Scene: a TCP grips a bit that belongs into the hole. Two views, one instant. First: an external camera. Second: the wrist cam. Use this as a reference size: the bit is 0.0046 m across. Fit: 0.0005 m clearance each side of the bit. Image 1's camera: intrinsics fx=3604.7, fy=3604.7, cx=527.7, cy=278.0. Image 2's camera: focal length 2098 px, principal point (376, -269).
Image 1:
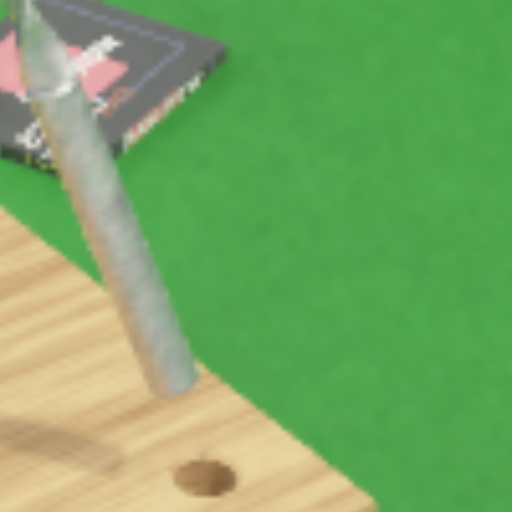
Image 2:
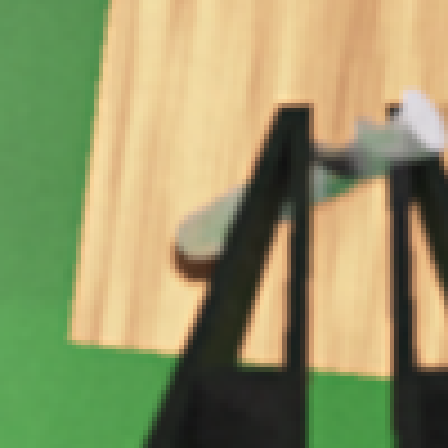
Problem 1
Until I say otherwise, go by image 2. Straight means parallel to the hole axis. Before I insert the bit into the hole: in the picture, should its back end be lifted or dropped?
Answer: Dropped
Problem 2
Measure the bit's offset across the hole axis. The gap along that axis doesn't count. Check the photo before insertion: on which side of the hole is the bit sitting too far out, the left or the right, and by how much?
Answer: The right, 0.7 mm
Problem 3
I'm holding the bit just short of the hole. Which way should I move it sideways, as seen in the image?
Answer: Left.
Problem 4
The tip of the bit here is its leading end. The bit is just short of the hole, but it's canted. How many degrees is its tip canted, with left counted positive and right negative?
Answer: +16°
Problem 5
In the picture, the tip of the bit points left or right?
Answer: left
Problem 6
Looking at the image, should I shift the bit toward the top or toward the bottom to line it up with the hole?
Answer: Shift it toward the bottom of the image.
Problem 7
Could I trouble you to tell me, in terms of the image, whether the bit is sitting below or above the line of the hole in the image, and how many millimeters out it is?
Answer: Above, 3.6 mm
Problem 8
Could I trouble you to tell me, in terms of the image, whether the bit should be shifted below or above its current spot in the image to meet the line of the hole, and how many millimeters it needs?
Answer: Below, 3.6 mm
